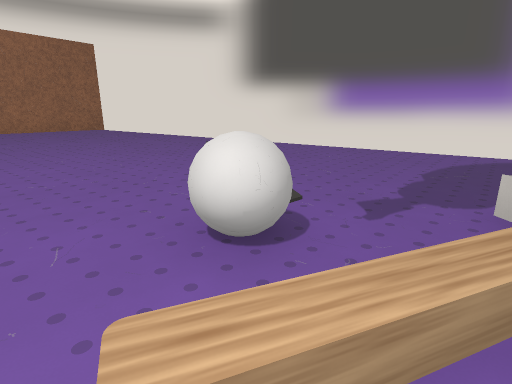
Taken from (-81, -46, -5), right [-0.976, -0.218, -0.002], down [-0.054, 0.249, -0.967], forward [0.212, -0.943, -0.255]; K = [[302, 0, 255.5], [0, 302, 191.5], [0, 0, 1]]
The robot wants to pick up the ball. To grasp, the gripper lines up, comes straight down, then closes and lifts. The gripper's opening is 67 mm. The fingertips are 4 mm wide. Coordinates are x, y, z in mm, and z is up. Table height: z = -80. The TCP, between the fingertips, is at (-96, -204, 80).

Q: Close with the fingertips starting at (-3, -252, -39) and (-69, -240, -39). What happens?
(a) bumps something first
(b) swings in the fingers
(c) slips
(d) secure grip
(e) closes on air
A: c
